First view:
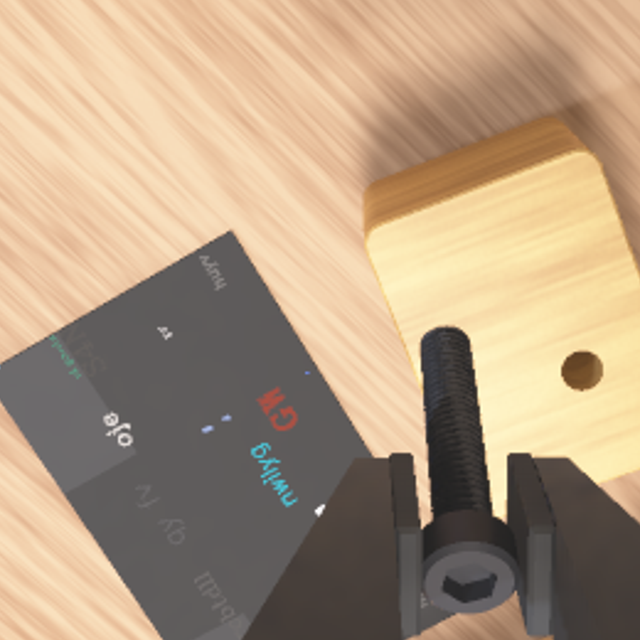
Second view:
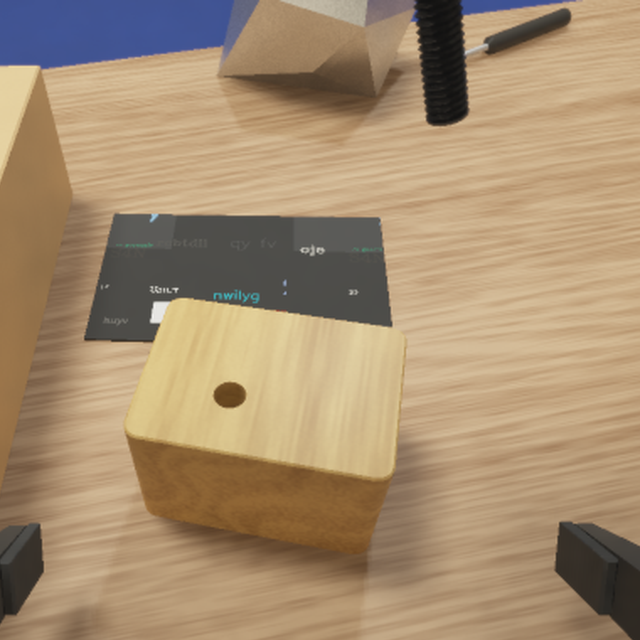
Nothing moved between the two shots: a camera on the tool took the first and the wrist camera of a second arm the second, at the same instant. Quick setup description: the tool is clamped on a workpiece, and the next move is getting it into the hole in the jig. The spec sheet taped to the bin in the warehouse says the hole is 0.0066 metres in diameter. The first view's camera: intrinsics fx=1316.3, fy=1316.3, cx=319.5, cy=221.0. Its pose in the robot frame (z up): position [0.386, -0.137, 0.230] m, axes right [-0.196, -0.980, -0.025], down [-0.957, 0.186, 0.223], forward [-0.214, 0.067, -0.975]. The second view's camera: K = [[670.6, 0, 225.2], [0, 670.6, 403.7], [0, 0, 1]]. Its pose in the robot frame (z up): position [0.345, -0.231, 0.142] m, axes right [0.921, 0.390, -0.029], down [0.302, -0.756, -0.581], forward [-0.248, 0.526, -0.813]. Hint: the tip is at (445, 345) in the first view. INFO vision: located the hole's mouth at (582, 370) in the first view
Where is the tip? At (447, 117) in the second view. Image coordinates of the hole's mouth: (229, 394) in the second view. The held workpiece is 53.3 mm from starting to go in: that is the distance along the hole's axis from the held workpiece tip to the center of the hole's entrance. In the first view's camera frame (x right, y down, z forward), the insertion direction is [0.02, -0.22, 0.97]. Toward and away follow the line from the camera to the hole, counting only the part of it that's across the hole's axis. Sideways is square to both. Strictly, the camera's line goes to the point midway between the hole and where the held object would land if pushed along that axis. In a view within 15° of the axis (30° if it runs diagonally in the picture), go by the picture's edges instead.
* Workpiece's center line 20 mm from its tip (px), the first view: (457, 466)
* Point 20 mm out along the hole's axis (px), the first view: (606, 418)
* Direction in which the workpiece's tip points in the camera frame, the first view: [0.02, -0.53, 0.85]
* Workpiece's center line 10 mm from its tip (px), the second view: (441, 43)
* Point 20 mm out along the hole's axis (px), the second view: (227, 327)
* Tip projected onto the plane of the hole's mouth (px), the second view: (385, 357)
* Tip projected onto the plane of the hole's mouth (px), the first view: (421, 235)
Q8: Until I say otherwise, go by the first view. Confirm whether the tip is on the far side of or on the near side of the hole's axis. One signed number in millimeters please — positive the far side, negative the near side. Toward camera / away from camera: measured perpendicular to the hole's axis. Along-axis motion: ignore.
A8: -29
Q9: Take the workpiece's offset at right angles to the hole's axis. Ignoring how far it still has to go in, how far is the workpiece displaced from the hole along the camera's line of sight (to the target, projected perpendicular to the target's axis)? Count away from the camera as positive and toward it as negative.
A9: -29 mm
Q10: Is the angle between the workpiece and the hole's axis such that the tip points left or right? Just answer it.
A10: Right
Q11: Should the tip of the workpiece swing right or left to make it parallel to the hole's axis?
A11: Left
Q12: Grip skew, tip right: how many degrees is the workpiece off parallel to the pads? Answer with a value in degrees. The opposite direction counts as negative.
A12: 0
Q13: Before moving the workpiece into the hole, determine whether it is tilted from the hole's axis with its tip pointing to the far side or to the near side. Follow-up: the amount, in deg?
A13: 18° to the near side
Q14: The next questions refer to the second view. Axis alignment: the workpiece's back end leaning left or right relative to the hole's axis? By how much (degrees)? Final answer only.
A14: 17° left
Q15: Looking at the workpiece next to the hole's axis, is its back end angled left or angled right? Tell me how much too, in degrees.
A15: 17° left
